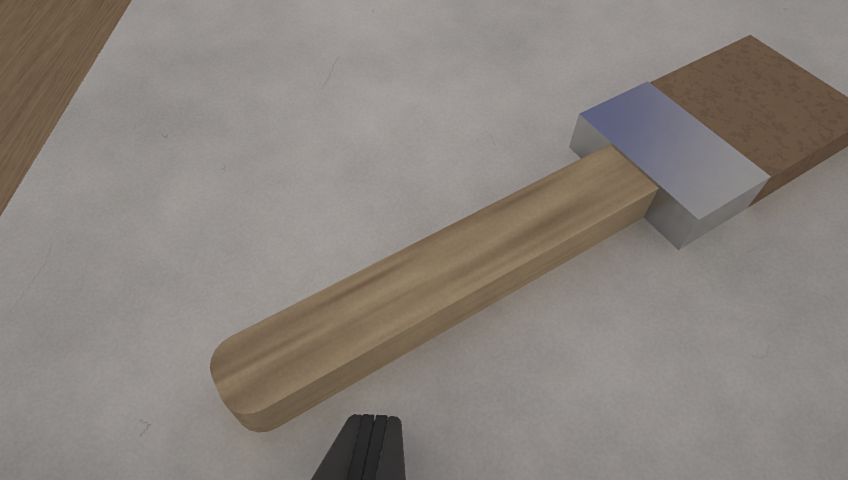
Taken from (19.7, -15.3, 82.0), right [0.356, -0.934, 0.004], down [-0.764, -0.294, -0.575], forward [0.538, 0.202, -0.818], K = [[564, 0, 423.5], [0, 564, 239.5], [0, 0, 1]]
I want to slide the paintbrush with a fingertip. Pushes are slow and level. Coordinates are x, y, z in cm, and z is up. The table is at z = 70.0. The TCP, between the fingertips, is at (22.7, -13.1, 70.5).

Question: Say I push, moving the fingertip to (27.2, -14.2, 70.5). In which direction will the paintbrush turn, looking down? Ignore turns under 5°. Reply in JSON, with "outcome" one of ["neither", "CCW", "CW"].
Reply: {"outcome": "CW"}
